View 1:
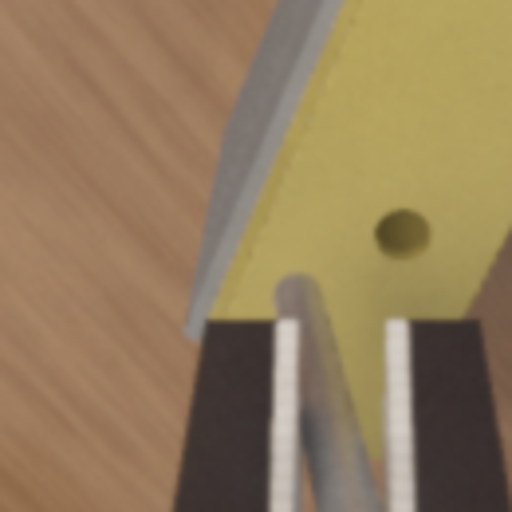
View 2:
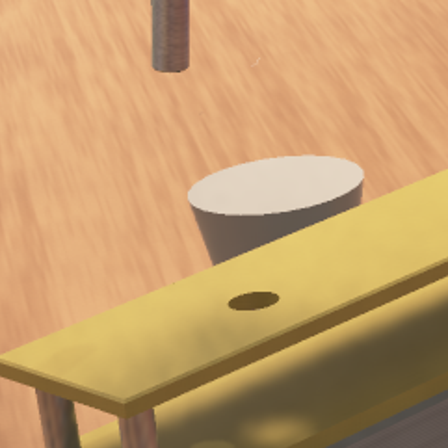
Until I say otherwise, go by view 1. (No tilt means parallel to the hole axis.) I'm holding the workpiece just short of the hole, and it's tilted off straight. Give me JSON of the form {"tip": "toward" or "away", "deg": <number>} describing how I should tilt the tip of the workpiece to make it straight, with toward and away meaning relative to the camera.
{"tip": "toward", "deg": 2.5}

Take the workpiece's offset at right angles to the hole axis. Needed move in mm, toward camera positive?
-8.4 mm

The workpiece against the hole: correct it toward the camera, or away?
away

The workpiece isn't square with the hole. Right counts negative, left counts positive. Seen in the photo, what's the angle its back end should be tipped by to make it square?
7.6°

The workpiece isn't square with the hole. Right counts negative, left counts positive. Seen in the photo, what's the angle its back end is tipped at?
-7.6°

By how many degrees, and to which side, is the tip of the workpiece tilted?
7.6° to the left

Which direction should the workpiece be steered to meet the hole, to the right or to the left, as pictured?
It should be steered to the right.

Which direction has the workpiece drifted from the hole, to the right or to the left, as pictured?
It has drifted to the left.

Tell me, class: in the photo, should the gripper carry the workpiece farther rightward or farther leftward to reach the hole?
It should carry it farther rightward.
